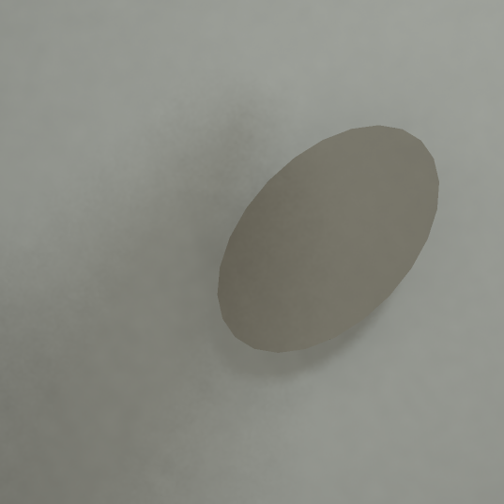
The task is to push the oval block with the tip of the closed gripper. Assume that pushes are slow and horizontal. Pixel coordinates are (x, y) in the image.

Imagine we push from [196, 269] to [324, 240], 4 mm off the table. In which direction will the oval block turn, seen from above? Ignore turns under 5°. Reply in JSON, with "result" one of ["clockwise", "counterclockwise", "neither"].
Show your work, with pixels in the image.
In the image, it goes mostly right.
The center of mass is at [329, 239].
The push's line passes through the center of mass.
Pushing right, through the center of mass, slides it with almost no turn.
Answer: {"result": "neither"}
